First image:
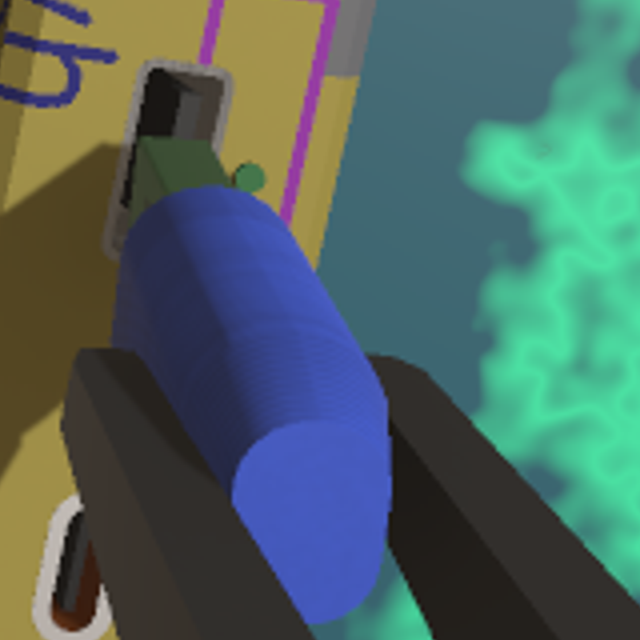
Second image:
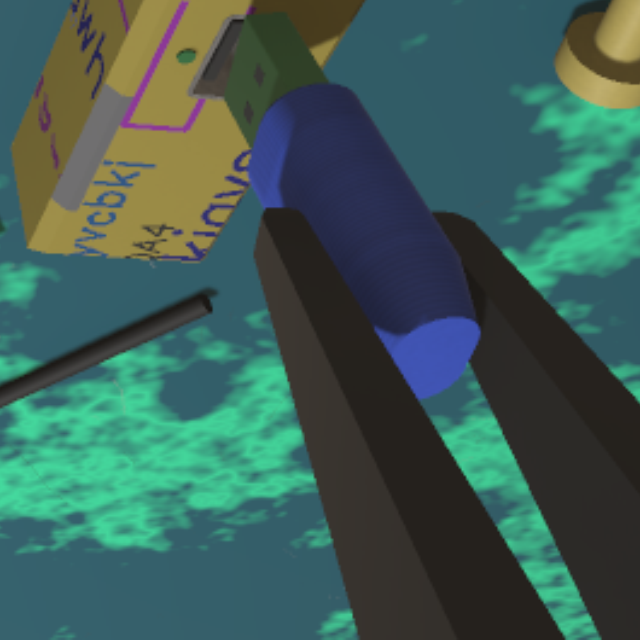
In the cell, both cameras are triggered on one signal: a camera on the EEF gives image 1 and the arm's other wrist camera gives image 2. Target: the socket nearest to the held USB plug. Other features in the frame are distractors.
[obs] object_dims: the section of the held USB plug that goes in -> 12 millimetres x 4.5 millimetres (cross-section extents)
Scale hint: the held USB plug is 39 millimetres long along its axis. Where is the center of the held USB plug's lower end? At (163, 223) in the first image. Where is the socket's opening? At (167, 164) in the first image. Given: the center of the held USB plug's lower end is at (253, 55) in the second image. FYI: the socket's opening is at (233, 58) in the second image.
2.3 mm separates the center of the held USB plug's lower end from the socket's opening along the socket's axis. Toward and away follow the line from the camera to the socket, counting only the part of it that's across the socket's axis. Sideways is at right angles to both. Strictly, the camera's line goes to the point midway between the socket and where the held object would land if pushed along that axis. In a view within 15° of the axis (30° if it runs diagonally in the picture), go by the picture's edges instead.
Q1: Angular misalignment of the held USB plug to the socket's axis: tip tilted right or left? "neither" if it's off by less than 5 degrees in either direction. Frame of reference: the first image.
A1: Right
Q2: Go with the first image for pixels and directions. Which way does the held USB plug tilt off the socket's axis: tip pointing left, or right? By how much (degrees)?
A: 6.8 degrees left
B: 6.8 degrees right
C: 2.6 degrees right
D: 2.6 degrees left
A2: B
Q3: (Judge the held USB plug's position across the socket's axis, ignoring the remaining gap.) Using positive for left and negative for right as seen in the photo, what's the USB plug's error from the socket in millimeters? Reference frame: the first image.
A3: +0.8 mm
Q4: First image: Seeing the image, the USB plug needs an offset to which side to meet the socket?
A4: The right
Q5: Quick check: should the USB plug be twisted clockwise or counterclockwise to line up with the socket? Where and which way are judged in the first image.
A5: clockwise
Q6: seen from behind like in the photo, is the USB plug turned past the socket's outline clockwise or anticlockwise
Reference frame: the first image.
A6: anticlockwise
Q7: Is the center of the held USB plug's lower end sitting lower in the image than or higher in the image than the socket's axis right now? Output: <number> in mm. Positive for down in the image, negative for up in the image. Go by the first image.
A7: 3.3
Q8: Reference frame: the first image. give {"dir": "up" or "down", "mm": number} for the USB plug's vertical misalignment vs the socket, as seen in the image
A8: {"dir": "down", "mm": 3.3}
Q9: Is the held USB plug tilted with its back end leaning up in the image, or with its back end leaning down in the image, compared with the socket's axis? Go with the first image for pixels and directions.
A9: Down
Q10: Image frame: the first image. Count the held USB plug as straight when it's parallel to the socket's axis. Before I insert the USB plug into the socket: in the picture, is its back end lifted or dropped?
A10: Dropped
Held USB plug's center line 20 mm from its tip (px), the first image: (228, 359)
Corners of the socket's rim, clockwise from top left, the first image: (148, 66), (226, 78), (186, 262), (109, 250)
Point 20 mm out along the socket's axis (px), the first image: (277, 252)
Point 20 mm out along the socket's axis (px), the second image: (281, 214)
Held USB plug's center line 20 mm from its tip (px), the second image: (334, 196)
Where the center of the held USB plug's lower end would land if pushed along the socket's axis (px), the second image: (247, 38)
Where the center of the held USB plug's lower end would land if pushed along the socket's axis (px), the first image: (152, 213)
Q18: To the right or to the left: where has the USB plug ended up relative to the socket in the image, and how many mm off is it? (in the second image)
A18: To the right, 2.0 mm
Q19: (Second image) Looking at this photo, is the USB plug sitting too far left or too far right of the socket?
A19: It's sitting too far right.
